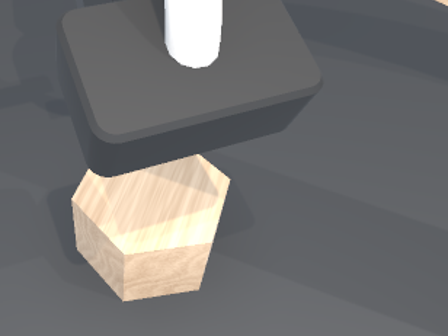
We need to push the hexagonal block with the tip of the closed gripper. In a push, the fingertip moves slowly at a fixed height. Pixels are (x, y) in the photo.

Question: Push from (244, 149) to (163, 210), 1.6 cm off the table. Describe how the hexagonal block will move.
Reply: It slides along with almost no turn.
